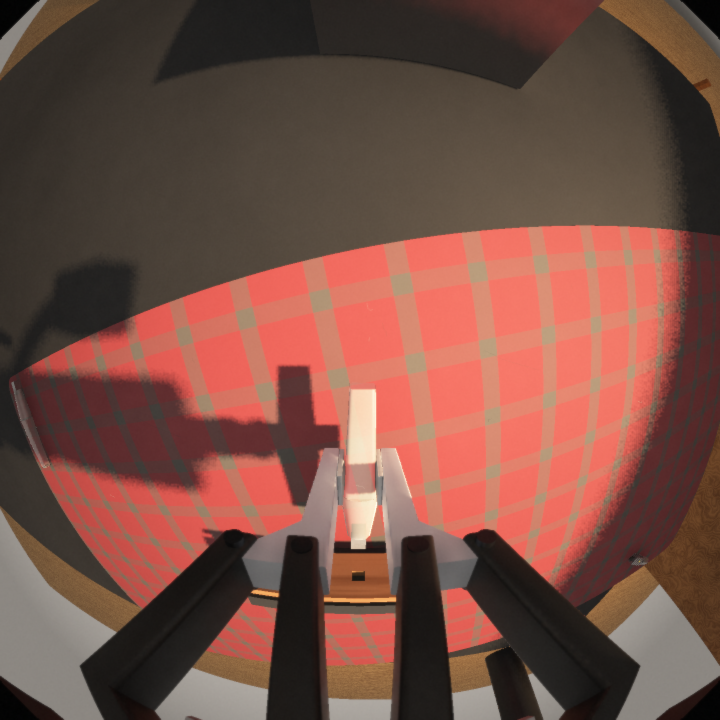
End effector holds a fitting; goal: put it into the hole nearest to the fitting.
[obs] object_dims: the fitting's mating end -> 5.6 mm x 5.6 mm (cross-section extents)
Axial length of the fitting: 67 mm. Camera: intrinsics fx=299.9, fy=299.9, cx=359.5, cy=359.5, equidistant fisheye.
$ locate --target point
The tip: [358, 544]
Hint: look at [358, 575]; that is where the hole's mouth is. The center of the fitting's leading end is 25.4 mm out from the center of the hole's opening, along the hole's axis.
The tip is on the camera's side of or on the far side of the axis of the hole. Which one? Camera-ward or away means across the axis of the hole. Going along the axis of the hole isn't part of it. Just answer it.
Camera's side
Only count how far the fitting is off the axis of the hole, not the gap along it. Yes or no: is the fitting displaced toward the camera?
Yes
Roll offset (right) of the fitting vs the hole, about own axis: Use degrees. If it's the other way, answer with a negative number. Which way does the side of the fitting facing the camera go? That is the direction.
0
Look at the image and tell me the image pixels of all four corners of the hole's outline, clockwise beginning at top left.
[351, 571], [364, 571], [364, 580], [351, 580]
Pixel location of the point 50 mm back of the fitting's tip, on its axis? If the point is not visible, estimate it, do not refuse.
[361, 437]
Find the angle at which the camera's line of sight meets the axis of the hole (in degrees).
35°
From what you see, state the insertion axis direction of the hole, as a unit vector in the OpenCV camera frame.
[0.00, 0.97, 0.23]
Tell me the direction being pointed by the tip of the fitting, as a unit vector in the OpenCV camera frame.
[-0.02, 0.97, 0.24]
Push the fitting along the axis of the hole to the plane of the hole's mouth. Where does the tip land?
[358, 578]
